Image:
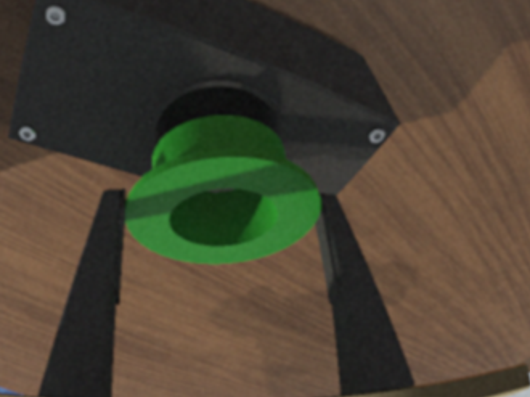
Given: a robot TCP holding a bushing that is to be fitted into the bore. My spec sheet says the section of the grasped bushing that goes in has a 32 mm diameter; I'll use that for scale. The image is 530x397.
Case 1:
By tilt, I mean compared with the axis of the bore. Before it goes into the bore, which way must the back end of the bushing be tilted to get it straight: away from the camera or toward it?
The back end must be tilted 7° toward the camera.
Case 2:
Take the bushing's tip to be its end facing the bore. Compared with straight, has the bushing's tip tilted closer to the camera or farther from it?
Closer to the camera.
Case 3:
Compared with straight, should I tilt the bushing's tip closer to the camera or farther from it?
Farther from the camera.
